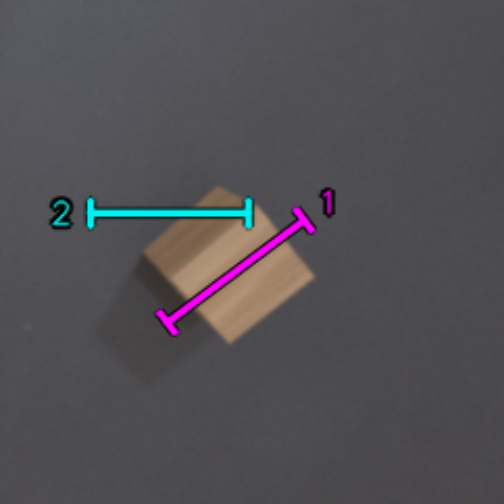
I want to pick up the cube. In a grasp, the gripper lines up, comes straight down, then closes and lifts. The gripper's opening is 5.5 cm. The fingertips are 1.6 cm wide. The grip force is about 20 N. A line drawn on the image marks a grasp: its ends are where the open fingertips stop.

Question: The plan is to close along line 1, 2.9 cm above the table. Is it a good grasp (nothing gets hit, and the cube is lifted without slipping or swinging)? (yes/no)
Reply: yes
